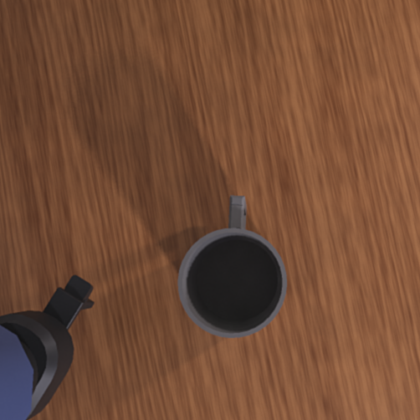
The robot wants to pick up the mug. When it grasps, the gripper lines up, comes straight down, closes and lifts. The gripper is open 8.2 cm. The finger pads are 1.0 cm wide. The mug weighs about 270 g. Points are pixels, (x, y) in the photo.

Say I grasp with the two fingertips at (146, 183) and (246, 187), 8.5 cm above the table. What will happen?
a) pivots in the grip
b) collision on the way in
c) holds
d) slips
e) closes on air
e
